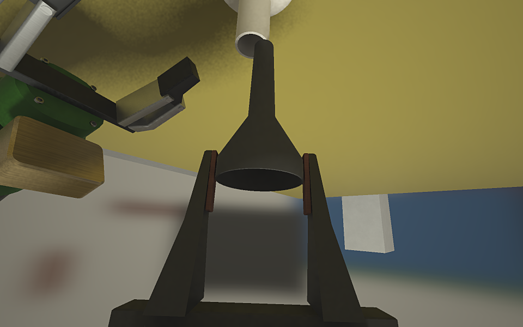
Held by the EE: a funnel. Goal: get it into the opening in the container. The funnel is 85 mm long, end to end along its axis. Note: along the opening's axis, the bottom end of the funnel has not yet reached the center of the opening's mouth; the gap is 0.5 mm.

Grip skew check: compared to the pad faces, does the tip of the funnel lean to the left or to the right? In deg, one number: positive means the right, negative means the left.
0

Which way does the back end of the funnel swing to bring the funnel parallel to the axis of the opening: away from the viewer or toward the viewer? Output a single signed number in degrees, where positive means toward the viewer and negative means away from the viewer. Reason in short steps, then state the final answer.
Tip at (264, 47)
50 mm back along its center line: (261, 119)
If it were straight, that would be at (260, 121)
The difference has a component of 2.5 px toward the viewer
At about 0.88 px/mm, that's 2.5 / 0.88 = 2.8 mm
Its back end leans asin(2.8 / 50) = 3° that way, so its tip points away from the viewer
=> -3
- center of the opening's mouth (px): (251, 46)
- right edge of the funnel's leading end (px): (273, 48)
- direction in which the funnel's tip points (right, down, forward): [0.03, -0.94, 0.34]
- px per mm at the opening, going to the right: 1.6
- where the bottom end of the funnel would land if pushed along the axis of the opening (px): (264, 47)
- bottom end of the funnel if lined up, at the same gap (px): (251, 46)
